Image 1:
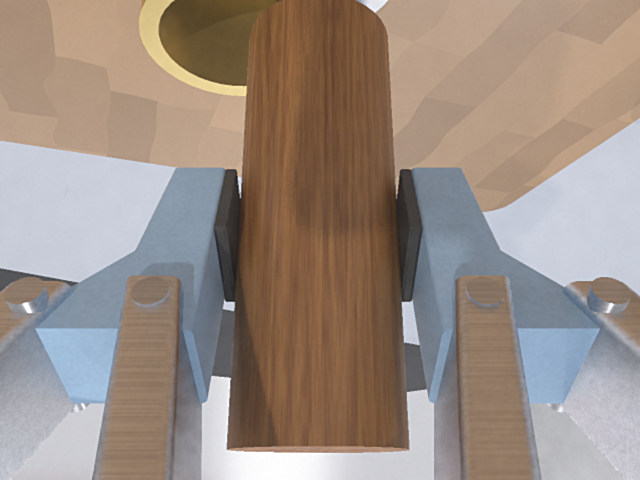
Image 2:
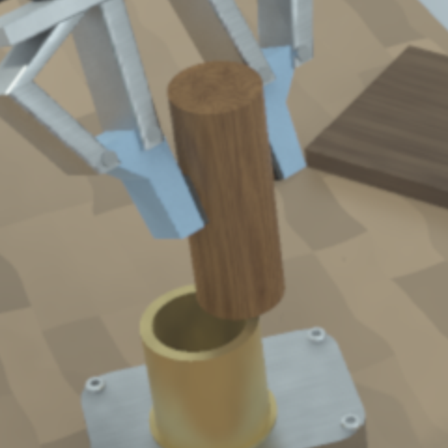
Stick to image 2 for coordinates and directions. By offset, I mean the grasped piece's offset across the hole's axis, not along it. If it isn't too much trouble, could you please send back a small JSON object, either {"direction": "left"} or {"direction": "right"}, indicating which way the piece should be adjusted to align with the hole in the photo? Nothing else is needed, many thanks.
{"direction": "left"}
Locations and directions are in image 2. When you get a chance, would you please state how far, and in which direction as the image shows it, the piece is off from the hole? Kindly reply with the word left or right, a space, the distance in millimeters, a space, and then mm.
right 13.2 mm
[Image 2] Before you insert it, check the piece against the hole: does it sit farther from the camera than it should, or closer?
Farther
